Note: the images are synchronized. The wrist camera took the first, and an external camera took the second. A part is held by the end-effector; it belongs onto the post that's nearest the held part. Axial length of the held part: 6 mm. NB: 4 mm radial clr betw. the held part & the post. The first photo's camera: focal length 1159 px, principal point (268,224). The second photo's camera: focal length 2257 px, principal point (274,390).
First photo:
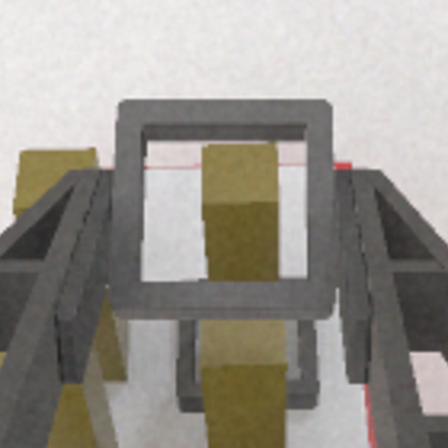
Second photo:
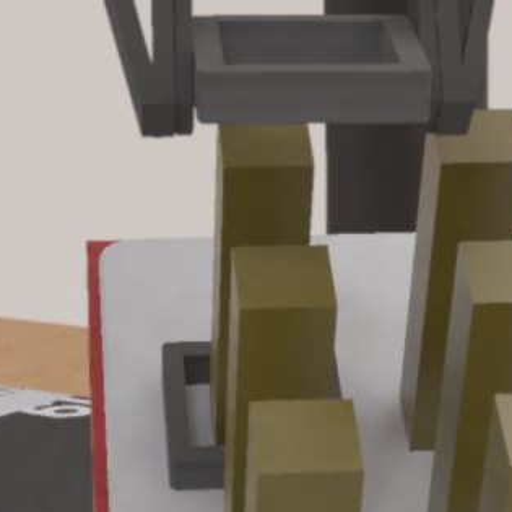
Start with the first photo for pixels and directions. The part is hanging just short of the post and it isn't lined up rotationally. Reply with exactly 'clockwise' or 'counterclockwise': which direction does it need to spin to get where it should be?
counterclockwise
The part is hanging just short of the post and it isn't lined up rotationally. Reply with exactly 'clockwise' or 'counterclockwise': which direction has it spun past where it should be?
clockwise
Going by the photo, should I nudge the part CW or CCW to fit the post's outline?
Nudge it 1.7° CCW.
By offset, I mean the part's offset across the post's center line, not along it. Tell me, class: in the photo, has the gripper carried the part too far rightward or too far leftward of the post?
It has carried it too far leftward.
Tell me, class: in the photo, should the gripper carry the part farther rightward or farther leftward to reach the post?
It should carry it farther rightward.
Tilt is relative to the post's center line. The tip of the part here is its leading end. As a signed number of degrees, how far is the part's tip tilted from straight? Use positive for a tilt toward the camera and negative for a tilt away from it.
-19.0°
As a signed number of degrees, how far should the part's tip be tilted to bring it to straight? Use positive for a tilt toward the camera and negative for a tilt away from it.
+19.0°
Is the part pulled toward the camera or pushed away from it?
pulled
